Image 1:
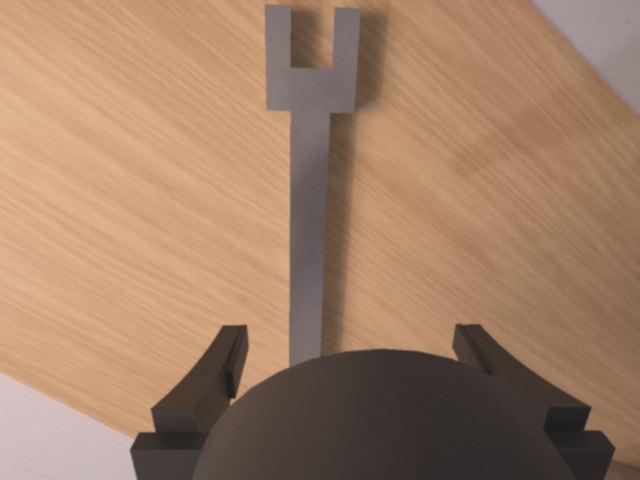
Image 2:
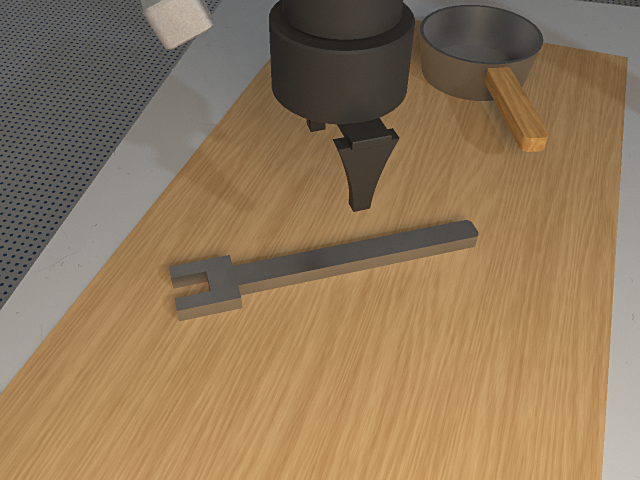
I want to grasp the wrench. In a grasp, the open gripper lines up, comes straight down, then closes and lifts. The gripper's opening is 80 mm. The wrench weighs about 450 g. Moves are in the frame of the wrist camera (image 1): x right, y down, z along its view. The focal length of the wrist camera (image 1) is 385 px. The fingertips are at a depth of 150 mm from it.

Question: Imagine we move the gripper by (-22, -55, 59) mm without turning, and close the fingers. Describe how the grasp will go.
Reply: It's held firmly, and lifts cleanly.

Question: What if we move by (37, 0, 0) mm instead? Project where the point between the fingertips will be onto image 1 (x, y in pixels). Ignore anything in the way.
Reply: (445, 335)

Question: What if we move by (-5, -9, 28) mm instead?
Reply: (334, 301)

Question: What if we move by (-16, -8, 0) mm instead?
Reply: (309, 315)

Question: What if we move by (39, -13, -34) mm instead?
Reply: (488, 319)

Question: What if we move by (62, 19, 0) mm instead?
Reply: (510, 385)

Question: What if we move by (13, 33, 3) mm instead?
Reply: (383, 415)

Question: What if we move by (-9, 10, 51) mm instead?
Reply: (325, 330)

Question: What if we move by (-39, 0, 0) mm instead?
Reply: (251, 335)
